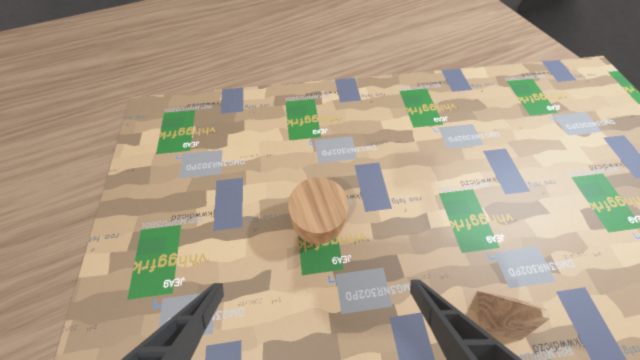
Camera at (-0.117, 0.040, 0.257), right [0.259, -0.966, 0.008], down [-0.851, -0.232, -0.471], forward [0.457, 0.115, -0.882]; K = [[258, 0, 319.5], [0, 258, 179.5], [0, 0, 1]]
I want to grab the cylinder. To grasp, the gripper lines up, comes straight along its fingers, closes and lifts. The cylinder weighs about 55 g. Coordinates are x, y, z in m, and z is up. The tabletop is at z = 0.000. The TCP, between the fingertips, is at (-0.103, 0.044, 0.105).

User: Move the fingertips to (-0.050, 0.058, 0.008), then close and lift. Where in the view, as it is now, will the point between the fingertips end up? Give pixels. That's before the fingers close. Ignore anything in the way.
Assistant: (317, 237)

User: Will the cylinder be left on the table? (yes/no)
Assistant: yes
